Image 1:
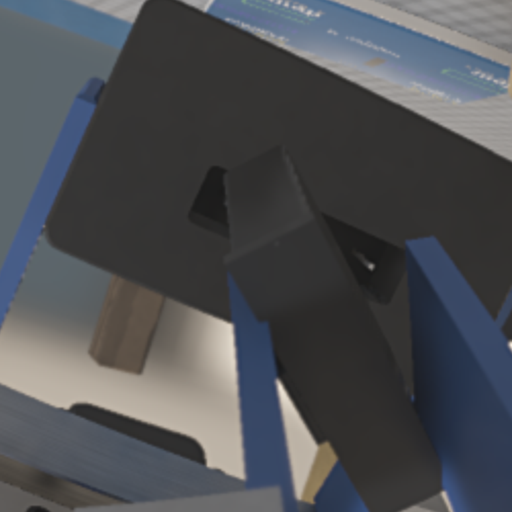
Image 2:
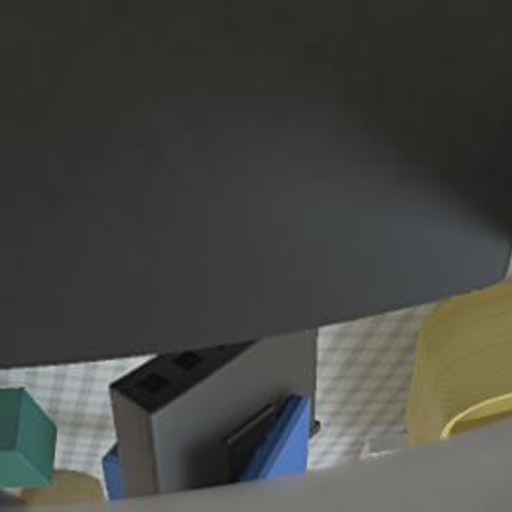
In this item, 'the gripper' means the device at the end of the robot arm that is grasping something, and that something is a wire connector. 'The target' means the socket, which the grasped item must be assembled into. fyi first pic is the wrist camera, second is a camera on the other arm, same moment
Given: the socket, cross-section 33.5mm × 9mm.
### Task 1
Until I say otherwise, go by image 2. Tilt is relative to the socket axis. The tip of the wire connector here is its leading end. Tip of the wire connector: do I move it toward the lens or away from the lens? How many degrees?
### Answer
Toward the lens, 10°

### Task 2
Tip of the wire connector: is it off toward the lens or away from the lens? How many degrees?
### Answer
Away from the lens, 10°

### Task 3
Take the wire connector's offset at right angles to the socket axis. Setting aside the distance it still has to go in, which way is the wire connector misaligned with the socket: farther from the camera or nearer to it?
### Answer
Nearer

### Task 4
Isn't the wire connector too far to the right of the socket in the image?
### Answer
Yes

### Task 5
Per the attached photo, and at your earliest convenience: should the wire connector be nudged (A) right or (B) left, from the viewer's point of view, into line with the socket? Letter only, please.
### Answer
B
